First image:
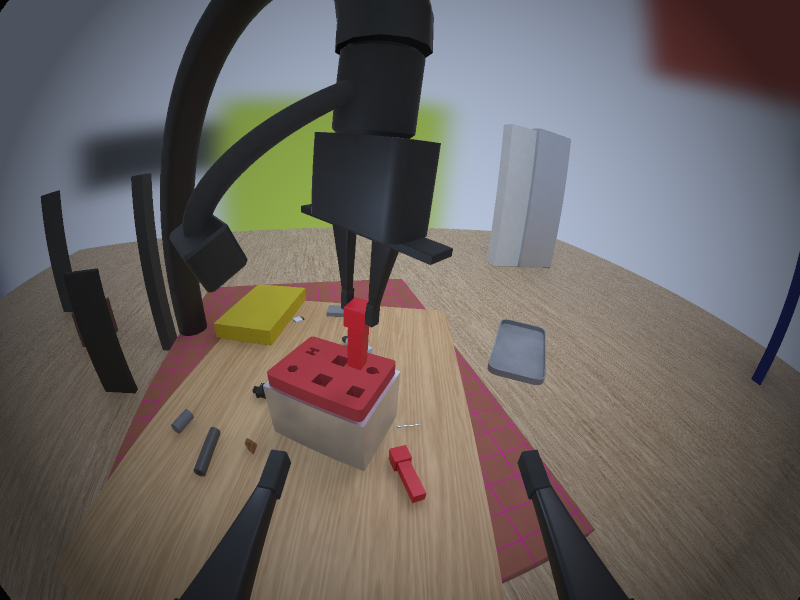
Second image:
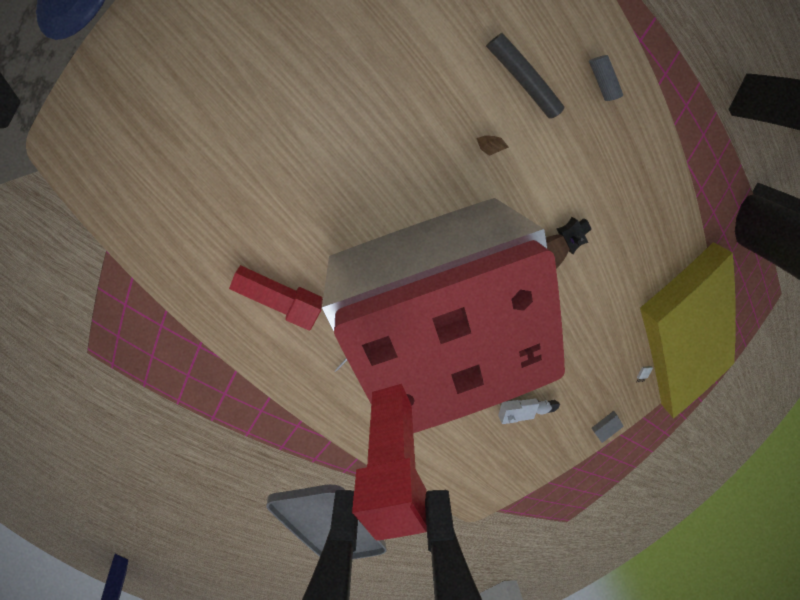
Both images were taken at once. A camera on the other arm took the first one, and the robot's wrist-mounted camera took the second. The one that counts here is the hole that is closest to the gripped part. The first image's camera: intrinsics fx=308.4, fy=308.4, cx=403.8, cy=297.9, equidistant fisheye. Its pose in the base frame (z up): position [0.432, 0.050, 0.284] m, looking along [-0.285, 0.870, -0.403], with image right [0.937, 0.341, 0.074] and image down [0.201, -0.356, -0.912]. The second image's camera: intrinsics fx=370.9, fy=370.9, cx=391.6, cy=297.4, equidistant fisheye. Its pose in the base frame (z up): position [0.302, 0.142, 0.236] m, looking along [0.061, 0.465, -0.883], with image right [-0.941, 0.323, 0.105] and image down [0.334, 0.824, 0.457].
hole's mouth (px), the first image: (355, 391)
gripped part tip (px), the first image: (357, 363)
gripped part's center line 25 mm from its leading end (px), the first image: (358, 342)
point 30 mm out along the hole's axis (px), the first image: (355, 366)
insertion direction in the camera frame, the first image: [-0.07, 0.91, 0.40]
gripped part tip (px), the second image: (392, 399)
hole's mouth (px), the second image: (380, 351)
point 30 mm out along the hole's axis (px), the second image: (385, 392)
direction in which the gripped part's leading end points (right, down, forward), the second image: [0.00, -0.41, 0.91]
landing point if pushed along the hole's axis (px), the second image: (386, 359)
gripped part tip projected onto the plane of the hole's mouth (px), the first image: (357, 387)

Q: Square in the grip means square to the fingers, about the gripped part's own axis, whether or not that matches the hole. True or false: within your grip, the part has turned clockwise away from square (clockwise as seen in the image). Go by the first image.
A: False

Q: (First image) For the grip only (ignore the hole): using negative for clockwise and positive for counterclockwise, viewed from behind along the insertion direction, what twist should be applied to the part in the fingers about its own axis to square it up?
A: -19.9°

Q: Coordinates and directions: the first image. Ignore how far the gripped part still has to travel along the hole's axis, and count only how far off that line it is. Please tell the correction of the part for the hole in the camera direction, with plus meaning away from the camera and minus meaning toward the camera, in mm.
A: -6 mm

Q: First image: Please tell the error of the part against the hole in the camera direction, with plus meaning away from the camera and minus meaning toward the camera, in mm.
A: +6 mm

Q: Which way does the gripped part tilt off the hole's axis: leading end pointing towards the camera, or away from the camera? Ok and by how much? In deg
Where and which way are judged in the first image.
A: 6.6 deg away

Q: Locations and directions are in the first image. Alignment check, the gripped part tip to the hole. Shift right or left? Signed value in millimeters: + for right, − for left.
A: -2

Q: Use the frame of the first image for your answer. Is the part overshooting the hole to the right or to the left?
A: right

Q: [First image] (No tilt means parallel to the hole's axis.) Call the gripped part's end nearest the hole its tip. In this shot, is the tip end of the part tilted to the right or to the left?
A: It's tilted to the left.

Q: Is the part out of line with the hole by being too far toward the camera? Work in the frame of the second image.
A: No
